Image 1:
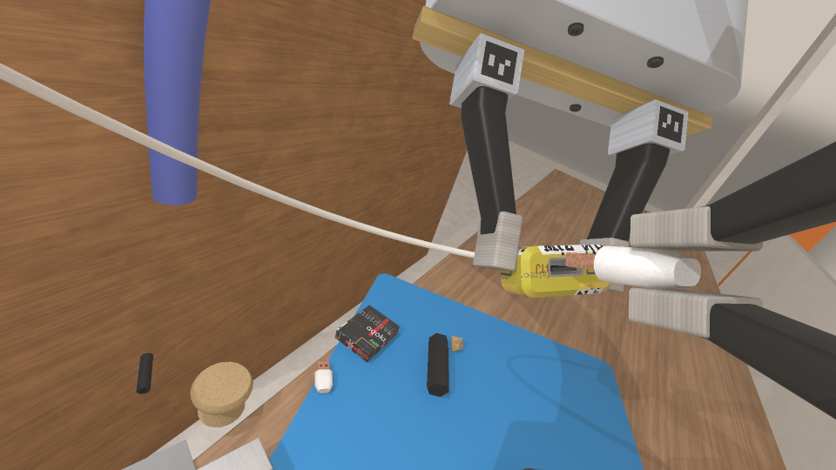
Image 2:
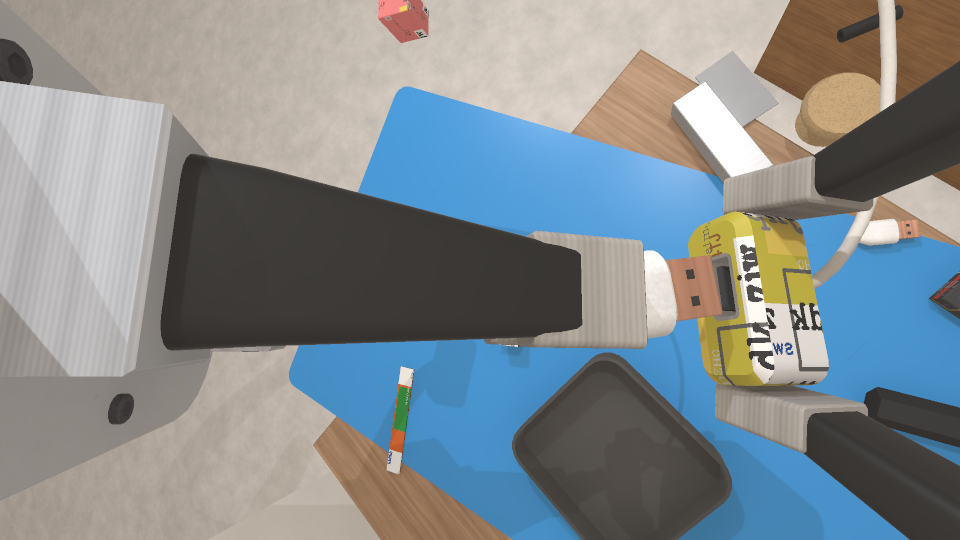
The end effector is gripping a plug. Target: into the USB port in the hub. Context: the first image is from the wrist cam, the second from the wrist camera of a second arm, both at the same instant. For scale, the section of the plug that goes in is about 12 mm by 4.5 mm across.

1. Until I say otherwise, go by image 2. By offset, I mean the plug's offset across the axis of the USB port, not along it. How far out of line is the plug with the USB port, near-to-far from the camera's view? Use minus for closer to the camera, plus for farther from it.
-2 mm
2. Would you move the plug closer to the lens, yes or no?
No
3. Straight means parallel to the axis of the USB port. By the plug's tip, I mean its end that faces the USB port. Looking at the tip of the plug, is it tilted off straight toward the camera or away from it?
Toward
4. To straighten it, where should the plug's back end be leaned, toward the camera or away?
It should be leaned toward the camera.
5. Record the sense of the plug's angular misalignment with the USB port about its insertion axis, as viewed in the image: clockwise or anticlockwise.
clockwise
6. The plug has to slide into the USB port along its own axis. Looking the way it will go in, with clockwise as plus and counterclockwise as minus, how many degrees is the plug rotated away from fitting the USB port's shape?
+5°
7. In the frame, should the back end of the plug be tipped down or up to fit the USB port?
up
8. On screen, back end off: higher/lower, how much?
Lower, 10°
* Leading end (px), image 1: [578, 260]
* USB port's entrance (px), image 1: [566, 266]
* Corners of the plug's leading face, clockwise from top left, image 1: [565, 252], [592, 254], [591, 267], [564, 266]
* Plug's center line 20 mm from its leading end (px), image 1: [638, 266]
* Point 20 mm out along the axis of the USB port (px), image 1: [612, 269]
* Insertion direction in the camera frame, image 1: [-0.28, 0.04, 0.96]
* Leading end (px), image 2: [708, 285]
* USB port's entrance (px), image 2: [722, 287]
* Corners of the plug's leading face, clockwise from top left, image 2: [695, 258], [711, 254], [723, 314], [706, 315]
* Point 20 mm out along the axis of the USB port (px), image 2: [641, 282]
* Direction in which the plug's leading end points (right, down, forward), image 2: [0.97, -0.11, 0.23]
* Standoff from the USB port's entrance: 6 mm
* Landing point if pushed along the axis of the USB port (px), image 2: [732, 286]
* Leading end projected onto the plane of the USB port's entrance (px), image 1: [566, 259]
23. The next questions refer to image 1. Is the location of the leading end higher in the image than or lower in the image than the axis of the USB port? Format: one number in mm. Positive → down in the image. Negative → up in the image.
-2
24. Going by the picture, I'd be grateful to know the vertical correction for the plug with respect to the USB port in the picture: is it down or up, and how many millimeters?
Down, 2 mm
